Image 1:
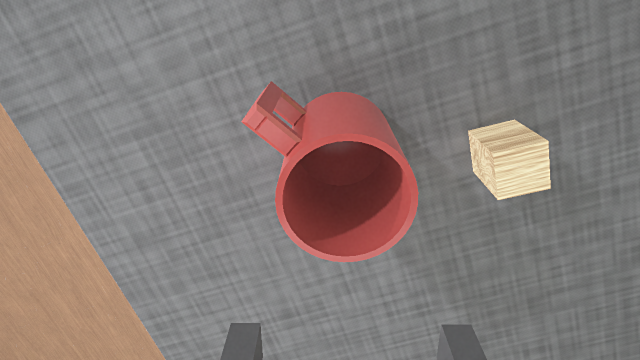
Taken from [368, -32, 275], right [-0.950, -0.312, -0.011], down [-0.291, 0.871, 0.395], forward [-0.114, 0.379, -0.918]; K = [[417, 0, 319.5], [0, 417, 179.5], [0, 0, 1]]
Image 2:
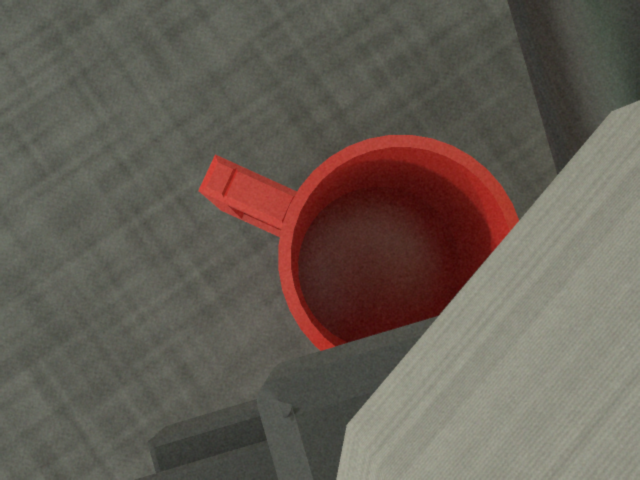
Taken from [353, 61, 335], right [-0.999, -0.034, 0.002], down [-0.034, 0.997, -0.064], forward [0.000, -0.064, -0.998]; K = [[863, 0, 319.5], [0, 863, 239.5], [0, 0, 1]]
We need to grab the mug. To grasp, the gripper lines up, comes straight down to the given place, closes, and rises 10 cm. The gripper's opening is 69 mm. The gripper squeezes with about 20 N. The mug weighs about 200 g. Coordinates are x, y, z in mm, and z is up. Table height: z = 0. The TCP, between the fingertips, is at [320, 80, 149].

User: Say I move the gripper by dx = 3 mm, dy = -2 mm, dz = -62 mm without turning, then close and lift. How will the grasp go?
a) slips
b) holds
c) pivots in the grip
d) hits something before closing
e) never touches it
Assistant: a

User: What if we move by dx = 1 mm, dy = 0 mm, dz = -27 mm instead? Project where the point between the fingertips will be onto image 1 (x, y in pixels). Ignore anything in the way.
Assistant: [343, 292]

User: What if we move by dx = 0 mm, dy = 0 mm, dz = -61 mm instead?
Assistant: [343, 251]

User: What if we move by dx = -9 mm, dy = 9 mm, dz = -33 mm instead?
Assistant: [358, 303]

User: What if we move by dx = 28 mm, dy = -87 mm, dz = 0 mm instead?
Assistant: [358, 109]
